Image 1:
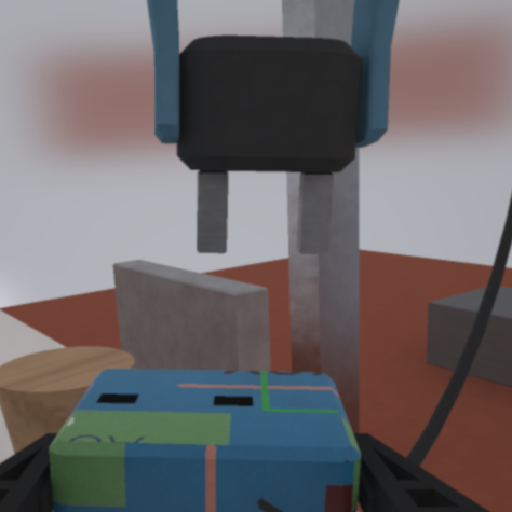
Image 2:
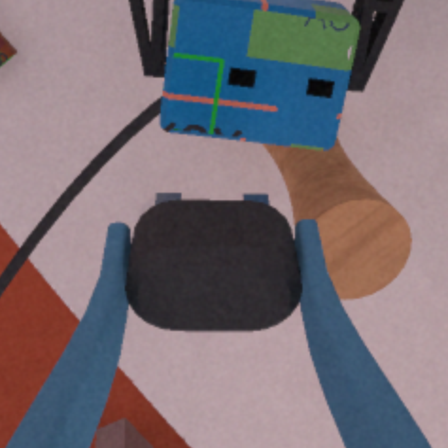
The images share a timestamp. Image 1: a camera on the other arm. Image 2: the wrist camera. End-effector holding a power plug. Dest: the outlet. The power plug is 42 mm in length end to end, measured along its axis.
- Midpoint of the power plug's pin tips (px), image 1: [262, 252]
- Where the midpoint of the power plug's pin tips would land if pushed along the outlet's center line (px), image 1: [259, 359]

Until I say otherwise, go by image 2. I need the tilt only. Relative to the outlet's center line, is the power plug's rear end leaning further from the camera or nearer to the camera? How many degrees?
1° further

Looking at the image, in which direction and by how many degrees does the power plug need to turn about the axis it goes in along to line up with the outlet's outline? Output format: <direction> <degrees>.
clockwise 7
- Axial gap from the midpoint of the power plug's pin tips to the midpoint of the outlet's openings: 24.3 mm
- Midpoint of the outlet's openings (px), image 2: [281, 82]

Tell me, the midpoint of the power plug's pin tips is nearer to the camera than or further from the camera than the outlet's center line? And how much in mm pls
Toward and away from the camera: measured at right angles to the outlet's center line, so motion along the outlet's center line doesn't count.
18.7 mm further

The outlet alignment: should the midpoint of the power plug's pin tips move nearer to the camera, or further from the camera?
Nearer
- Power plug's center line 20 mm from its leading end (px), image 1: [265, 157]

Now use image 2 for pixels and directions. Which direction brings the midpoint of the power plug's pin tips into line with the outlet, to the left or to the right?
Right
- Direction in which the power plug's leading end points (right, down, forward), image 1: [-0.02, 0.97, 0.24]
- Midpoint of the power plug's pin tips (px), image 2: [212, 199]
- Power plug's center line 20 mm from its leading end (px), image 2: [212, 241]

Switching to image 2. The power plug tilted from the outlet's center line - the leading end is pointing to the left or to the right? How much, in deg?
1° right
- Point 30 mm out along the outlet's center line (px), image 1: [173, 242]
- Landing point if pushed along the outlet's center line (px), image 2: [209, 159]
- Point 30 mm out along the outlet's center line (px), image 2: [296, 123]

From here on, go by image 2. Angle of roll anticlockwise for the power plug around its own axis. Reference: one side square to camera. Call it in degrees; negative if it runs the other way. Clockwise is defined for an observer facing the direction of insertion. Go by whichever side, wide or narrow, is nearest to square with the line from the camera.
-2

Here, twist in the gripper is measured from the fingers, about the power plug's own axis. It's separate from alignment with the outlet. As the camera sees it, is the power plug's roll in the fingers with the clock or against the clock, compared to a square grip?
with the clock

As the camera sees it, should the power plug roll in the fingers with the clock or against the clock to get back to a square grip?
against the clock
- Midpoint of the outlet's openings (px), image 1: [175, 399]
